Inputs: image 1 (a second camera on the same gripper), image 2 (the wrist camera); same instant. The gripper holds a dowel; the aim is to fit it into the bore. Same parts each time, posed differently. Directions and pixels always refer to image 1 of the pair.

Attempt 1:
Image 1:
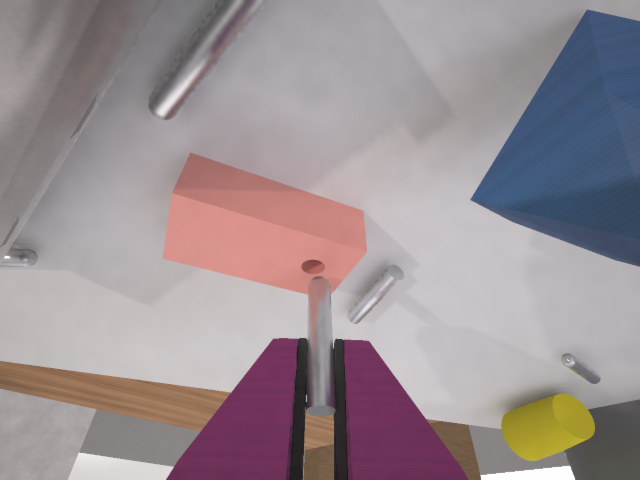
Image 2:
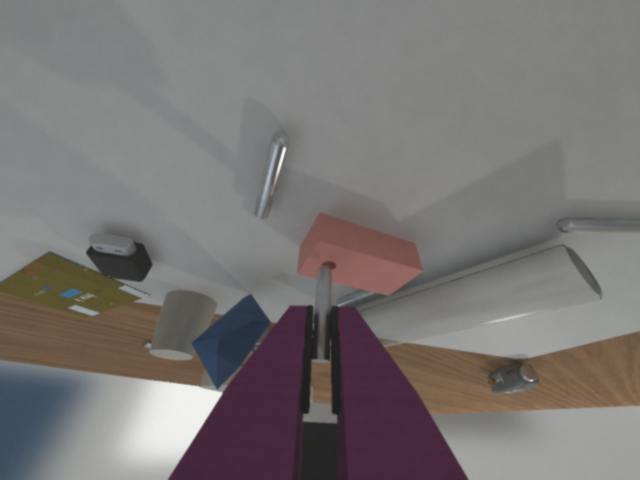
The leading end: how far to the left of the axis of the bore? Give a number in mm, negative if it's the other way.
-1.8
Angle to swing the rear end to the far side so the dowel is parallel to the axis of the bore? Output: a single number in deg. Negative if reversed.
4
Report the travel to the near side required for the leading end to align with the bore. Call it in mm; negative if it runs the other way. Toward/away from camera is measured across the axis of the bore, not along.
2.6
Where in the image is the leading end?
[319, 278]
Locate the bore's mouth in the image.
[313, 267]
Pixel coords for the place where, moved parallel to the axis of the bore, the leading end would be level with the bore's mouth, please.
[319, 272]

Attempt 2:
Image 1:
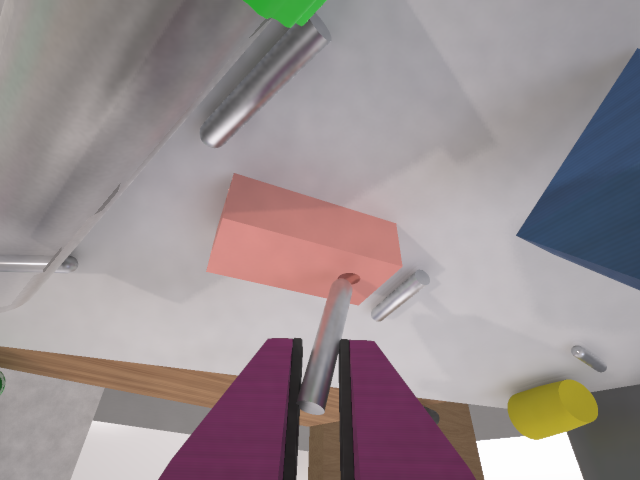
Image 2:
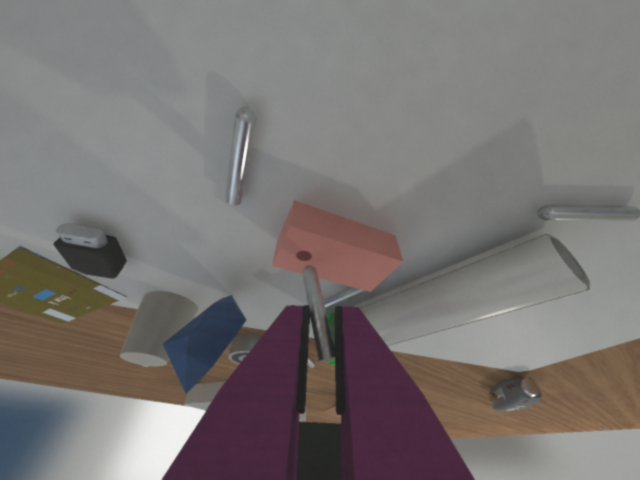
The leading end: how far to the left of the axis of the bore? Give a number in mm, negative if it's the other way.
1.5
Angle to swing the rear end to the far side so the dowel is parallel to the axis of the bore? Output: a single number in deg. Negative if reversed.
11
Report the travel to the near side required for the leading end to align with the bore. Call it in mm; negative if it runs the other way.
-3.3
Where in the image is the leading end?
[343, 281]
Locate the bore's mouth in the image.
[348, 279]
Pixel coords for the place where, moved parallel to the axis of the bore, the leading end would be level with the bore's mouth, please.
[343, 272]

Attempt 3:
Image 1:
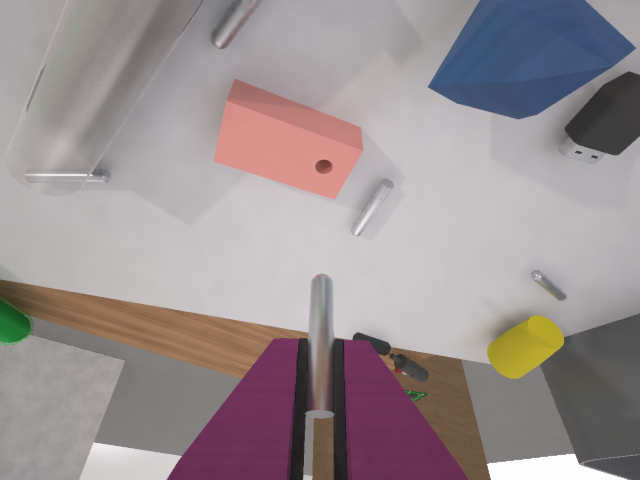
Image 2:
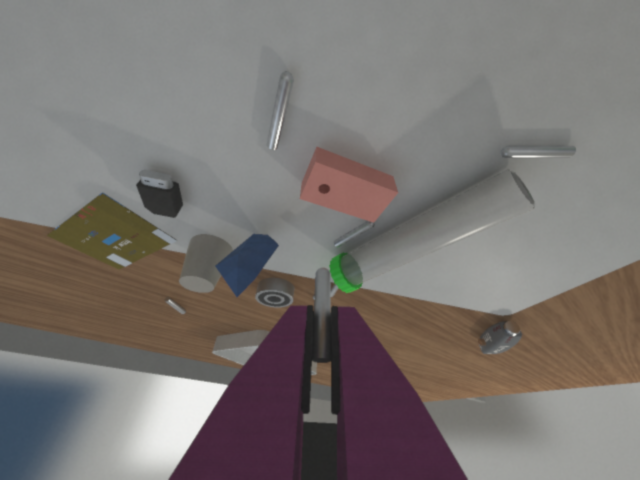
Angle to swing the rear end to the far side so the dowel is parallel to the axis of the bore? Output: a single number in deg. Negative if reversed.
0
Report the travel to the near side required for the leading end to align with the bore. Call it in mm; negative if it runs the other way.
-2.1
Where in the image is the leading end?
[322, 275]
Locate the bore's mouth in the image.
[323, 166]
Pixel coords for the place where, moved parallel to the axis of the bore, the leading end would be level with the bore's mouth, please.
[323, 162]

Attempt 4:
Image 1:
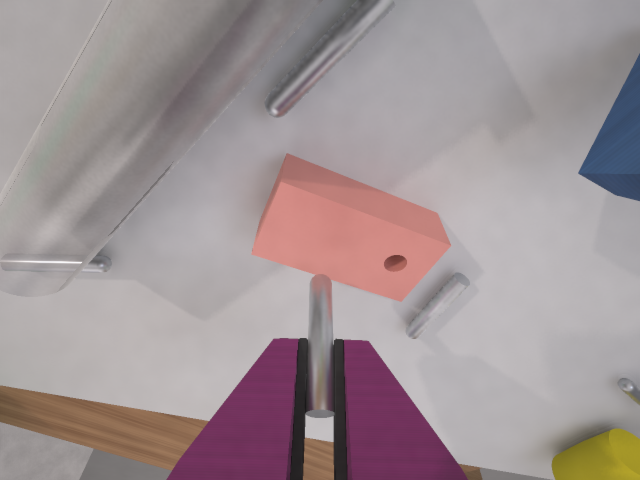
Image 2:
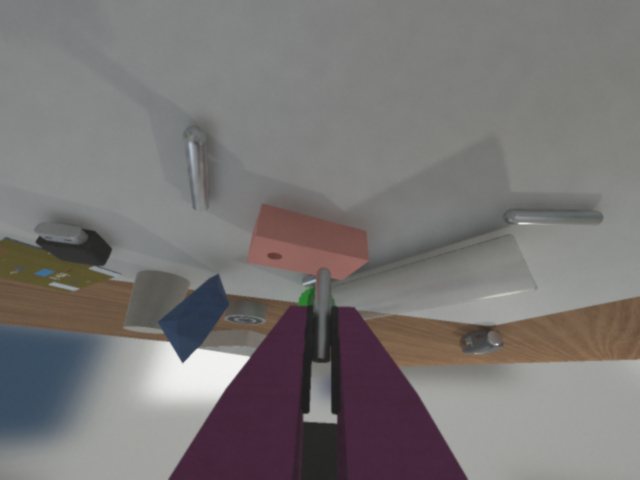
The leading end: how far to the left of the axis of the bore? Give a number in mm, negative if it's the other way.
20.6
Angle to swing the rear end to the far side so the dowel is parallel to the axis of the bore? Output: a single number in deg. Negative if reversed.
-9
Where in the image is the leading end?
[320, 276]
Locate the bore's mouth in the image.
[395, 263]
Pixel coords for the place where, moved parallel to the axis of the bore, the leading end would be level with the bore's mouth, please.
[321, 262]
